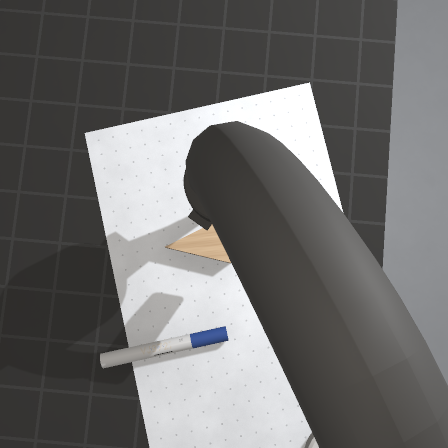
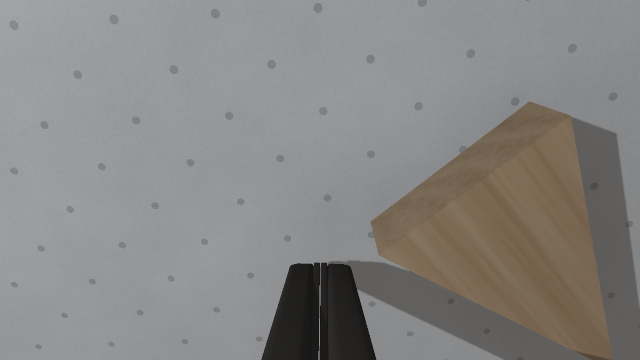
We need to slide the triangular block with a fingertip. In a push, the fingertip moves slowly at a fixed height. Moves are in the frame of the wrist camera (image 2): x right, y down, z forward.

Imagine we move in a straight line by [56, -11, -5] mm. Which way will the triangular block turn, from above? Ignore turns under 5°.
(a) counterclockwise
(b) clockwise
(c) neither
b

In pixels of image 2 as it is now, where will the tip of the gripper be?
[533, 234]
